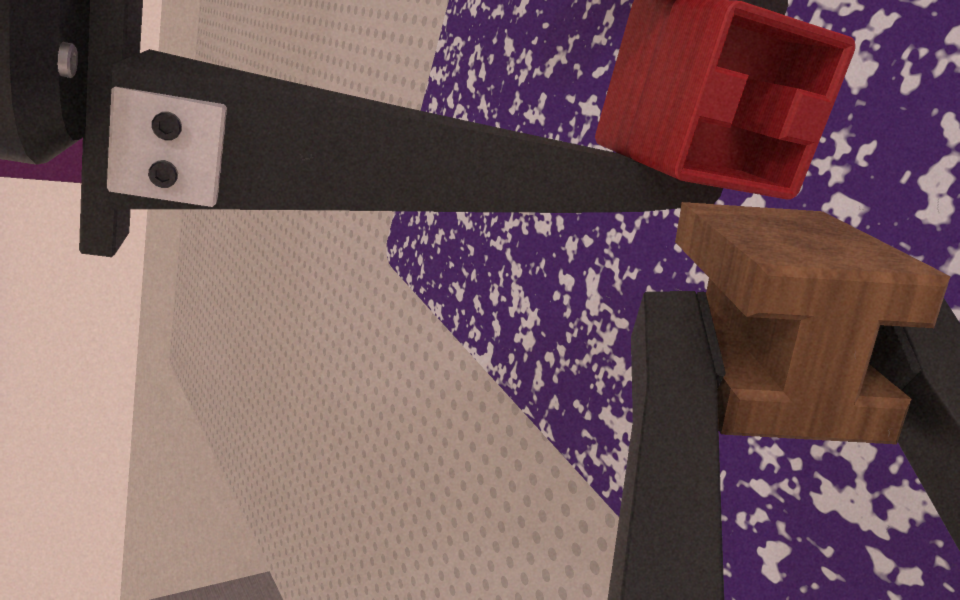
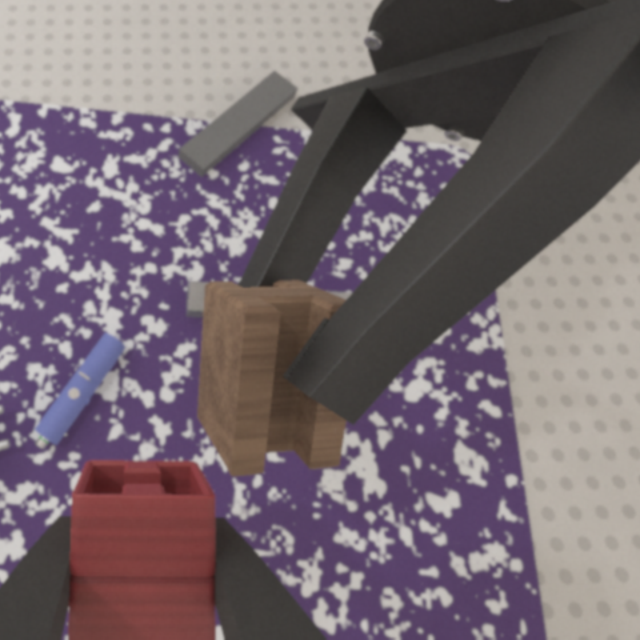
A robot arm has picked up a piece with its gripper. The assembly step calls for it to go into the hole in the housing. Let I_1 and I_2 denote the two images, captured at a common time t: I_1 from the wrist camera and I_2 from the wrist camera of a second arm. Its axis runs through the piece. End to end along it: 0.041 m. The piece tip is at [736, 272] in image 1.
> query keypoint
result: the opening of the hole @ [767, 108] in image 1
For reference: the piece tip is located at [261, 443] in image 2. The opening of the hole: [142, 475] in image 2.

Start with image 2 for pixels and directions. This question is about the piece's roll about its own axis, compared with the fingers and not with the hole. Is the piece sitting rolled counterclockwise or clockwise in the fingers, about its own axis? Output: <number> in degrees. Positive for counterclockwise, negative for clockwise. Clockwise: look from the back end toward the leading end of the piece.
-5

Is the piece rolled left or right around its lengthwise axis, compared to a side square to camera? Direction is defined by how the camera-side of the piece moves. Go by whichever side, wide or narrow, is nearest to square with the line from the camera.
right

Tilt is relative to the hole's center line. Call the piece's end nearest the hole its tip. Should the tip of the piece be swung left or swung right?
It should be swung right.

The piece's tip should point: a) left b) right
b

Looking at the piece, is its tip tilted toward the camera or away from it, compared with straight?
away

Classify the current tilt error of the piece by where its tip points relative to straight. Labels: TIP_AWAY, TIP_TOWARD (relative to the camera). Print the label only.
TIP_AWAY

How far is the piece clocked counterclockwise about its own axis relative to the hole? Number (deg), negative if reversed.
9

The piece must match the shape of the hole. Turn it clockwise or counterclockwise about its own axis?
clockwise

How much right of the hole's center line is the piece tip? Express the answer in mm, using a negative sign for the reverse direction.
31.3

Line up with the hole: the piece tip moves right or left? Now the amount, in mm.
left, 31.3 mm
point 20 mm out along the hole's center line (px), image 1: [847, 128]
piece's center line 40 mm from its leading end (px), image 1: [830, 358]
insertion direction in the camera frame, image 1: [-0.35, -0.40, 0.85]
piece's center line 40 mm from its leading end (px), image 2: [276, 297]
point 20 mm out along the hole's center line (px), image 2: [143, 399]
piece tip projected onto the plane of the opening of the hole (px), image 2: [261, 478]
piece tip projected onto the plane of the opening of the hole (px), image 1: [708, 256]
